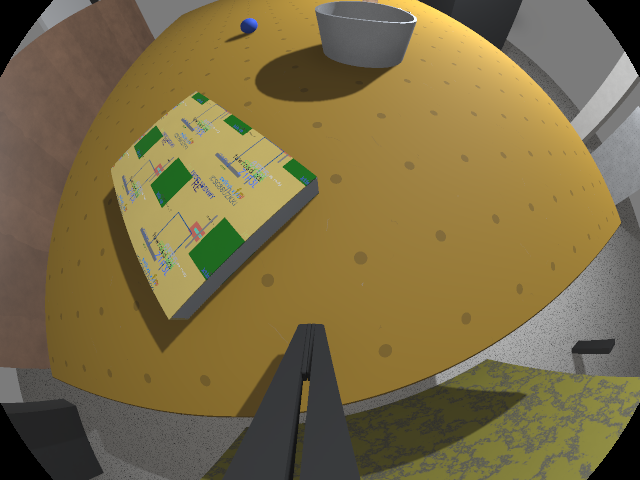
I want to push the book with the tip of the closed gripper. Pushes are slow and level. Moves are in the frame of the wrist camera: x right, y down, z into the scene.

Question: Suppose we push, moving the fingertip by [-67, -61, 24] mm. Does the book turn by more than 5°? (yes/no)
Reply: no

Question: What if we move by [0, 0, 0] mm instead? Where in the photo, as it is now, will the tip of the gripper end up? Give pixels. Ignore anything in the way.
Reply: [311, 327]

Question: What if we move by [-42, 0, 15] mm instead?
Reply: [242, 315]

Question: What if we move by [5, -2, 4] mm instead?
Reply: [320, 322]
